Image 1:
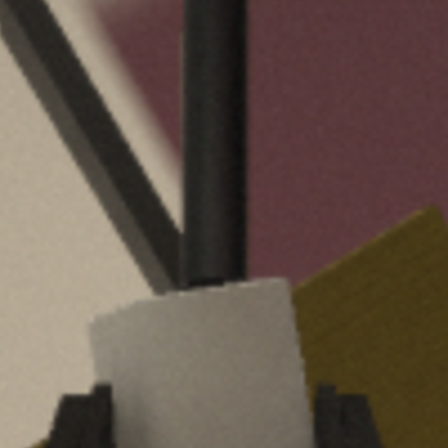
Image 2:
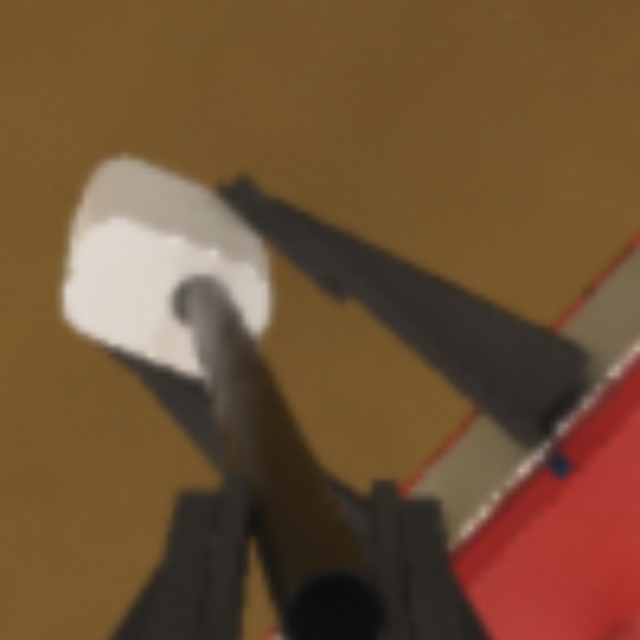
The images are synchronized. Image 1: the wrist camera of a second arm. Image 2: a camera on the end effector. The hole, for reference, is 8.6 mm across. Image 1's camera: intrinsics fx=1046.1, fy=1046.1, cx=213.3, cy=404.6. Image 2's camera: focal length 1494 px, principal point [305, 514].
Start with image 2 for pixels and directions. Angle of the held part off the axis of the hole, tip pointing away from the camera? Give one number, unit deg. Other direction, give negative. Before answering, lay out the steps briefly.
If it were straight, the held part would be seen about 21° from end-on
It's seen about 10° from end-on
Its rear end leans 21 - 10 = 11° toward the camera, so its tip points away from the camera
Answer: 11

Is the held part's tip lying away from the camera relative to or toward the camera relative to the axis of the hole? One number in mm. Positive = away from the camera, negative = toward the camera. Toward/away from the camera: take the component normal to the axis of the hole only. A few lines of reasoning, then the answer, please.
Image 2: tip at [207, 301], hole at [197, 302]
Image 1: tip at [214, 284], hole at [204, 294]
Let g be the gap along the axis, d the offset away from image 2's camera, and s the offset to the right in image 2
s ≈ 1.4 mm
In image 2 it looks -0.1 mm out along the axis: 0.36 g + 0.93 d - 0.01 s = -0.1
In image 1 it looks 1.0 mm out along the axis: 1.0 g + 0.04 d + 0.04 s = 1.0
Solving: g = 1.0 mm, d = -0.5 mm
Answer: -0.5

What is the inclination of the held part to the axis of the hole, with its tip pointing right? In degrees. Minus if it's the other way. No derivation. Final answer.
-3
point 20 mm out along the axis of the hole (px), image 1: [175, 125]
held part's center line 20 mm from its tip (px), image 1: [215, 116]
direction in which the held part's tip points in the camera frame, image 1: [0.00, 1.00, -0.05]
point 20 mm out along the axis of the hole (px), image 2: [201, 354]
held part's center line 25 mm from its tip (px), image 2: [219, 332]
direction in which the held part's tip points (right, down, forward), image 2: [-0.13, -0.30, 0.94]
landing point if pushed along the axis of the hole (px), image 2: [206, 299]
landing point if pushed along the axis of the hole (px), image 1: [215, 292]
